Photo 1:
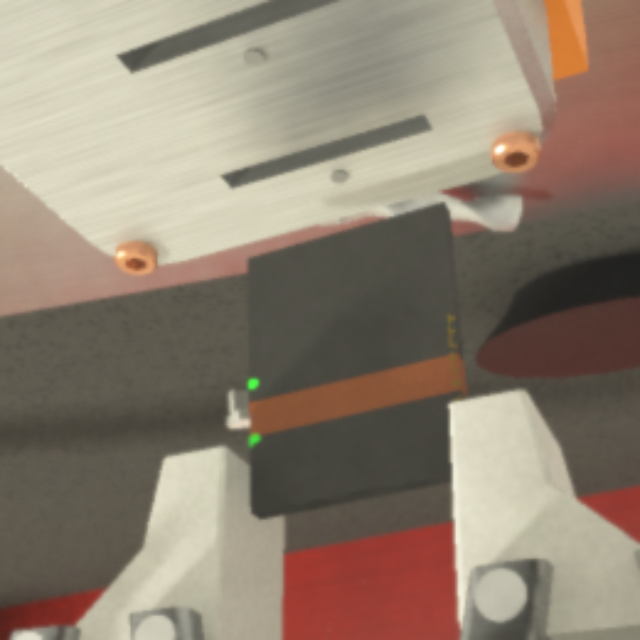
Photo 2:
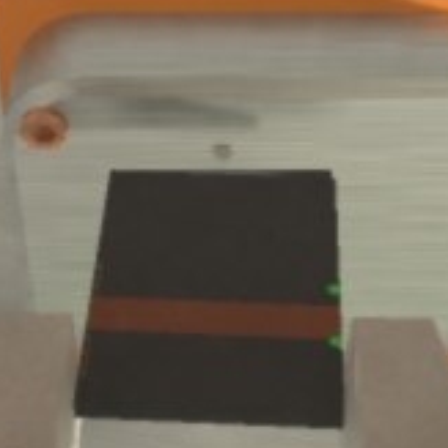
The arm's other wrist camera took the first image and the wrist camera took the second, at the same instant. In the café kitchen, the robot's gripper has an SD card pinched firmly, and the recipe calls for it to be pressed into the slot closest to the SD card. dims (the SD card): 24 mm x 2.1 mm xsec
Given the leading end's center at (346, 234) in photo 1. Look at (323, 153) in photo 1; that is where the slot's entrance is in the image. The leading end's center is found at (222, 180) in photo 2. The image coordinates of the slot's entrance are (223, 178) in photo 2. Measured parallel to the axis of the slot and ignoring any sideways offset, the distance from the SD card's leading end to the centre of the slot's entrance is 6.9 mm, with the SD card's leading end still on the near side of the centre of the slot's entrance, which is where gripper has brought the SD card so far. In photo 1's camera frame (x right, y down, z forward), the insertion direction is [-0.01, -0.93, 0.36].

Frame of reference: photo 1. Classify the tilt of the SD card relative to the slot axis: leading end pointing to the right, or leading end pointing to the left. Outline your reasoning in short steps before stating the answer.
Leading end at (346, 234)
30 mm back along its center line: (358, 479)
If it were straight, that would be at (348, 480)
The difference has a component of 9.8 px to the right
At about 9.67 px/mm, that's 9.8 / 9.67 = 1.0 mm
Its tail end leans asin(1.0 / 30) = 2° that way, so its leading end points to the left
=> Left
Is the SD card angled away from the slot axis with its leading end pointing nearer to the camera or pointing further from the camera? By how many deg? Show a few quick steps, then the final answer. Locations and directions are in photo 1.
If it were straight, the SD card would be seen about 56° from end-on
It's seen about 55° from end-on
Its tail end leans 56 - 55 = 1° nearer to the camera, so its leading end points further from the camera
=> 1 degree further
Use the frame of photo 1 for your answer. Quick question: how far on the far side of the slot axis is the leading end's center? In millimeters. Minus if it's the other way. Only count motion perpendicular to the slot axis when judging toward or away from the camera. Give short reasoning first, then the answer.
Photo 1: leading end at (346, 234), slot at (323, 153)
Photo 2: leading end at (222, 180), slot at (223, 178)
Let g be the gap along the axis, d the offset away from photo 1's camera, and s the offset to the right in photo 1
s ≈ 2.5 mm
In photo 1 it looks 8.7 mm out along the axis: 0.79 g + 0.62 d - 0.01 s = 8.7
In photo 2 it looks 0.1 mm out along the axis: 0.66 g - 0.68 d - 0.3 s = 0.1
Solving: g = 6.8 mm, d = 5.4 mm
=> 5.4
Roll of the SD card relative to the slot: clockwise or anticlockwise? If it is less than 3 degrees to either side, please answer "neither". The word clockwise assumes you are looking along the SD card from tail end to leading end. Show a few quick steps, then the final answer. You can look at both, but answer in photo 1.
Across its leading end, its midline runs from (251, 261) to (447, 205)
Matched to the slot, that would run from (252, 262) to (446, 204)
So it's rolled about 1° clockwise
=> neither
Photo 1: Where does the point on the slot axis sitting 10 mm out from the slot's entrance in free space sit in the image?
(323, 229)
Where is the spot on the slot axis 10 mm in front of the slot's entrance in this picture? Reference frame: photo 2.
(222, 240)
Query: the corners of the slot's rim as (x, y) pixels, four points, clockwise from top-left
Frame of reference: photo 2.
(114, 169), (332, 170), (331, 188), (115, 187)
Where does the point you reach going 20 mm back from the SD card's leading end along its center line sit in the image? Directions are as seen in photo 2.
(214, 318)
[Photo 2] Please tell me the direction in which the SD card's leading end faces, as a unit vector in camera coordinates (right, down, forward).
[0.05, -0.67, 0.74]
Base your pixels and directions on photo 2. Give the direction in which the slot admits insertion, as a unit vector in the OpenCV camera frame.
[0.02, -0.67, 0.74]
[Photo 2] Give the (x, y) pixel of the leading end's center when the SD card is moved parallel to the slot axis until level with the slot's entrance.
(222, 139)
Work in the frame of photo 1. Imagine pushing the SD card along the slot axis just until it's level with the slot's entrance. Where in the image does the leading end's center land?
(345, 183)
